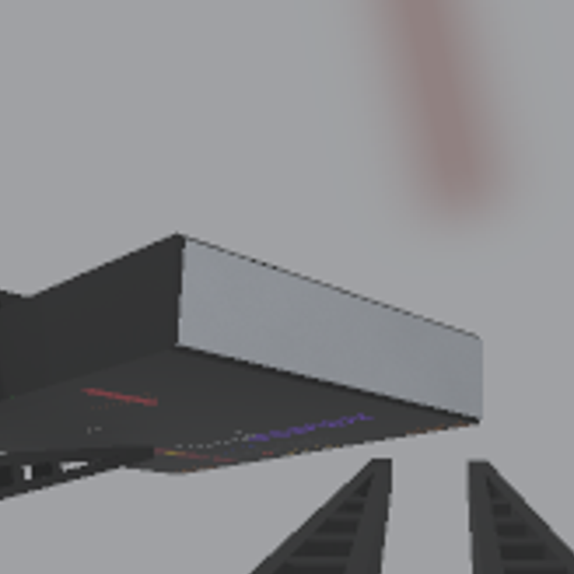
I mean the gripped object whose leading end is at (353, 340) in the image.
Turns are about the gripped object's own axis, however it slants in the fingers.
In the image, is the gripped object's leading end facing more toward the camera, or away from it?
Toward
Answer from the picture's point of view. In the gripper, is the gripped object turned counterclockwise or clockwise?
Clockwise
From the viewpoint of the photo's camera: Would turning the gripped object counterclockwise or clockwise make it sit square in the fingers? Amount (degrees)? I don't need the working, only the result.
Counterclockwise, 11°
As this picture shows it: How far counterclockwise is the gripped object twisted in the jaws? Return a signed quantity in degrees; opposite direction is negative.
-11
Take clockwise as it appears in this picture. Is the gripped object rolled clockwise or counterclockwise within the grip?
Clockwise
